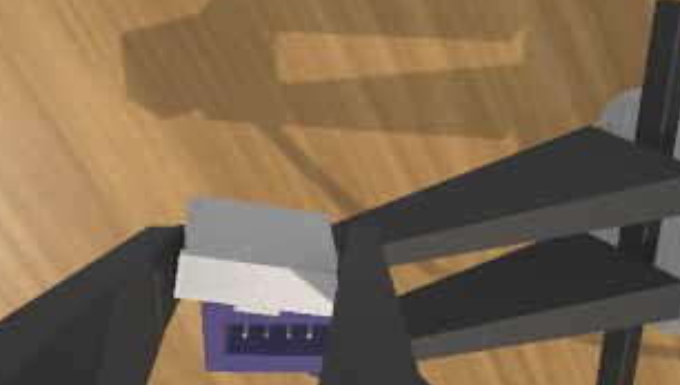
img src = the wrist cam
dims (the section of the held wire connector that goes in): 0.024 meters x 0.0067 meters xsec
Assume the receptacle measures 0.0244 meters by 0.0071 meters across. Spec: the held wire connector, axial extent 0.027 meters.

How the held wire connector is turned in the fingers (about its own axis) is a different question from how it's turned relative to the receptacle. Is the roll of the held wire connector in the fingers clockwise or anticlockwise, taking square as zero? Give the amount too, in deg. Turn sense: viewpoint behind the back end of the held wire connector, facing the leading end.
Clockwise, 11.7 deg
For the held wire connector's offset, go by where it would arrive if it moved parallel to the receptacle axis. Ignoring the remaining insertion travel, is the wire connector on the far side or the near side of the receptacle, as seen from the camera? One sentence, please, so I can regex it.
It is on the near side.
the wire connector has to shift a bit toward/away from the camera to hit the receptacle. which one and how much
away, 26.7 mm
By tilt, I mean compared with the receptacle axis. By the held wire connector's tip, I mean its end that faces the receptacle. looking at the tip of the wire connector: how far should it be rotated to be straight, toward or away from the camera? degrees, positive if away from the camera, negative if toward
-3.8°
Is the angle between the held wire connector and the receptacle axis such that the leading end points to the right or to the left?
Left
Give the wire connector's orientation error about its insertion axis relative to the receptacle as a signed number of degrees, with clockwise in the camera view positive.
10.9°
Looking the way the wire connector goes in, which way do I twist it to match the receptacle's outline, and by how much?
Counterclockwise, 10.9°
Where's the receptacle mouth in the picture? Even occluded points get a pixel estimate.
(287, 340)
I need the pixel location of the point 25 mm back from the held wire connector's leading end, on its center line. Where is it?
(260, 281)
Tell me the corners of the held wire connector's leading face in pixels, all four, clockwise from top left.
(190, 193), (326, 213), (320, 247), (185, 229)
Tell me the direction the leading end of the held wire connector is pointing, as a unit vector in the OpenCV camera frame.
[-0.12, -0.42, 0.90]
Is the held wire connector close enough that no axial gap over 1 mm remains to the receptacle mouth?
No
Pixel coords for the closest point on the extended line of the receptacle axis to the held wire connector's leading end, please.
(285, 357)
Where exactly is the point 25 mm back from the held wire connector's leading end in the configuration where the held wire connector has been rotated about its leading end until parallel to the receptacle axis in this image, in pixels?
(241, 288)
